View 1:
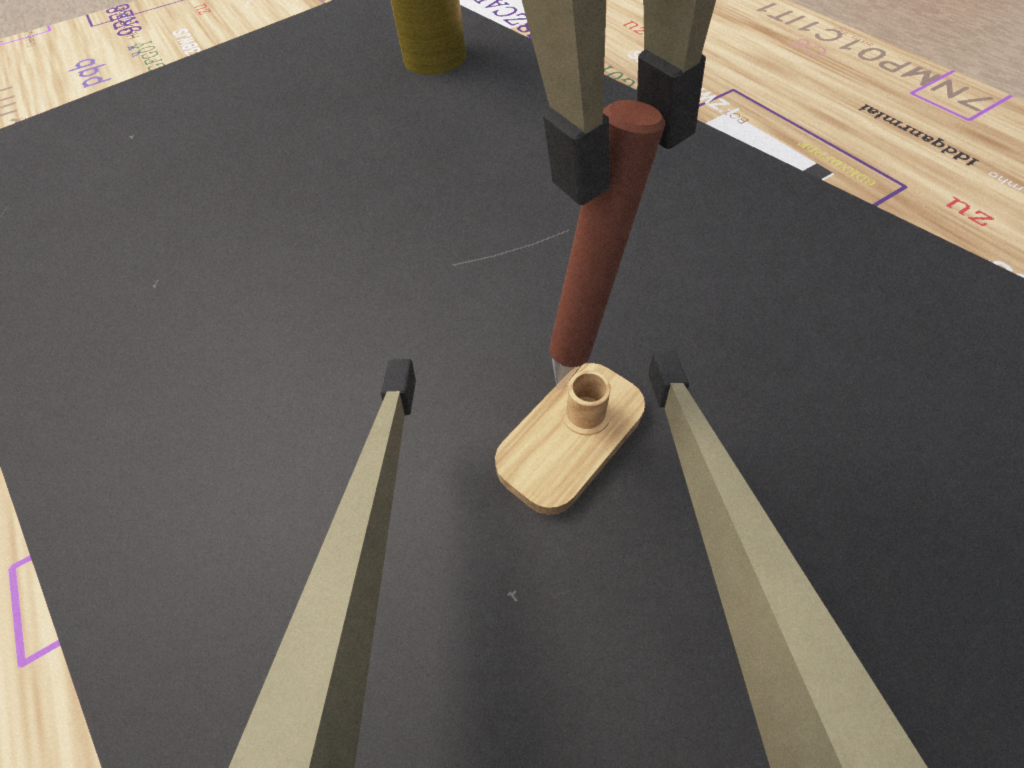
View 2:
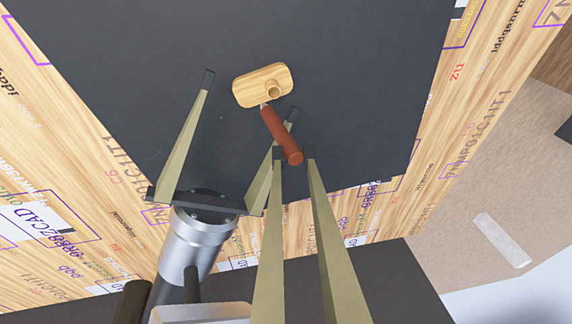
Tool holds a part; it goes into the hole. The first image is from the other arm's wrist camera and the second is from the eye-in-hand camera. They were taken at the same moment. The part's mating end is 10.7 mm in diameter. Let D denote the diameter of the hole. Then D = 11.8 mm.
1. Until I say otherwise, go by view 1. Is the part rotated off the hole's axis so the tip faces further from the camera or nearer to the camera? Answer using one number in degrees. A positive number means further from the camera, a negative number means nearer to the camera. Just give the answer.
-7
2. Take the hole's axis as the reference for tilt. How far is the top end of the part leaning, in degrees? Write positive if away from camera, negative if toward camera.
+7°
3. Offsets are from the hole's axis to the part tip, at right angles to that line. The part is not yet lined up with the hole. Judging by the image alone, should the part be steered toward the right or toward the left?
Toward the right
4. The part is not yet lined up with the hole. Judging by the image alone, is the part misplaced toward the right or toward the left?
Toward the left
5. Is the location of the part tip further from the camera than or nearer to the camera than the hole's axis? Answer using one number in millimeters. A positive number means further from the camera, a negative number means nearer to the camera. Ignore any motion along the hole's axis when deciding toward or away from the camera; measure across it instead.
-10.3
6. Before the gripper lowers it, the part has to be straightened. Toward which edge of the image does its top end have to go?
Left
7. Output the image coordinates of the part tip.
(559, 387)
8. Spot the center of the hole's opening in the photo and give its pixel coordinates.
(589, 387)
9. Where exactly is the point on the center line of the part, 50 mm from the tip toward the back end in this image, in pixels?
(594, 259)
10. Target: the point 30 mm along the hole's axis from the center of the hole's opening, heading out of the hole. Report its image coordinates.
(597, 333)
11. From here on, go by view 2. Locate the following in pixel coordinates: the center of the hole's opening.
(273, 92)
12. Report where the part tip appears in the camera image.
(261, 102)
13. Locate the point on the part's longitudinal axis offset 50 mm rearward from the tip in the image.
(279, 132)
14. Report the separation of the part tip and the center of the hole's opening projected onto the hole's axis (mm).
14.5 mm
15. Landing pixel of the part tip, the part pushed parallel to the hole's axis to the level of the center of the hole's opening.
(259, 95)
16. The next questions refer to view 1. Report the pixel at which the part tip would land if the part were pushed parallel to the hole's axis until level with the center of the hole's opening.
(558, 410)
